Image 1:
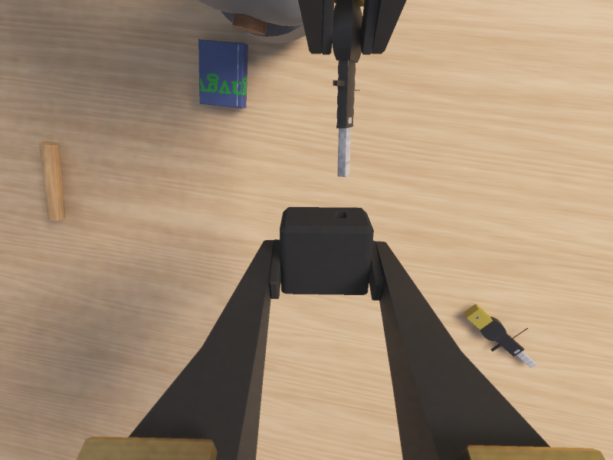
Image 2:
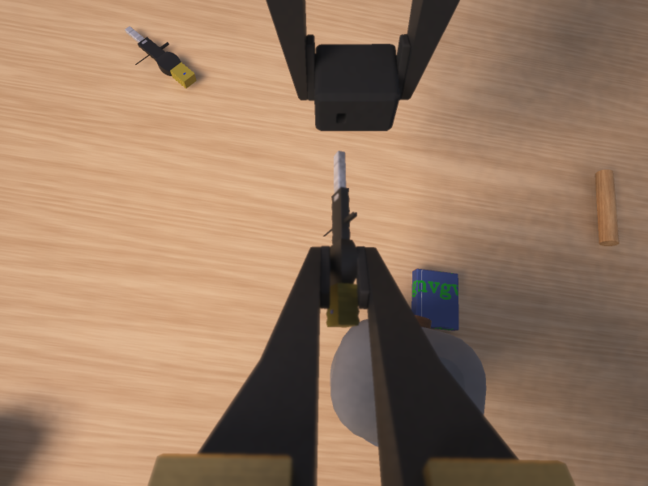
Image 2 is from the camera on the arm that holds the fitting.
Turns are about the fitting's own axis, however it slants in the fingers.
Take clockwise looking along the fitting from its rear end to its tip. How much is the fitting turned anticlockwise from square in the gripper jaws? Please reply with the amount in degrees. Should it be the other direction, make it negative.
-21
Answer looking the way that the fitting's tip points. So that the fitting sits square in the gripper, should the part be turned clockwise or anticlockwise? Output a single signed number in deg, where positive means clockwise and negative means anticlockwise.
-21
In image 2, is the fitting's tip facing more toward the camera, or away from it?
away
